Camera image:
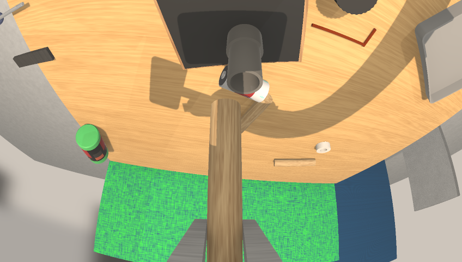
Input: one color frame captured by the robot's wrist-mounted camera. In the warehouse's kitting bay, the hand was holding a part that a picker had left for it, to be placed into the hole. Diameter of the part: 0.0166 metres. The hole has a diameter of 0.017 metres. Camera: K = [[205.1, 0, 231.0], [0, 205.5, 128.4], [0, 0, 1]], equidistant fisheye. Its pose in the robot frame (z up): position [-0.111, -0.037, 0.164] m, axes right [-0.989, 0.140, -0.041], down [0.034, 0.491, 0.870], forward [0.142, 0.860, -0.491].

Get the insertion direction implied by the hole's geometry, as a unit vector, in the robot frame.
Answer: [0.00, 0.00, -1.00]
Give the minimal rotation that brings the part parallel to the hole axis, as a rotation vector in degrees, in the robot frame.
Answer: [5, 2, 0]
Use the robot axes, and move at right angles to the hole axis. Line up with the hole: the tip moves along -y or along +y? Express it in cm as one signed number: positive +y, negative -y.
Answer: -0.54
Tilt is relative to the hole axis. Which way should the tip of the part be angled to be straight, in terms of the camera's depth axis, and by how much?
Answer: Away from the camera, 4.9°
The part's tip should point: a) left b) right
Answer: b
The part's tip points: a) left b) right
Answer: a
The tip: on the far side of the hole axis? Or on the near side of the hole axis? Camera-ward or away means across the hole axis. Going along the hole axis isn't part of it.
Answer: Far side
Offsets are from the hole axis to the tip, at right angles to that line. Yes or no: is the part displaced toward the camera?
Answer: No
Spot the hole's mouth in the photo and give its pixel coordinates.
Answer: (244, 82)
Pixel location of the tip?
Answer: (225, 106)
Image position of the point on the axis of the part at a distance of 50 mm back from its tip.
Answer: (224, 197)
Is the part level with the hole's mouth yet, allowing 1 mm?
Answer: No
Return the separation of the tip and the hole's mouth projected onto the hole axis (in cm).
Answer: 1.21 cm
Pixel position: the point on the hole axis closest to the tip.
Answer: (244, 99)
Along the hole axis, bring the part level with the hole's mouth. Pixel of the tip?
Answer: (226, 90)
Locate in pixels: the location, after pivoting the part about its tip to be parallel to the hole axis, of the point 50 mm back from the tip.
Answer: (220, 196)
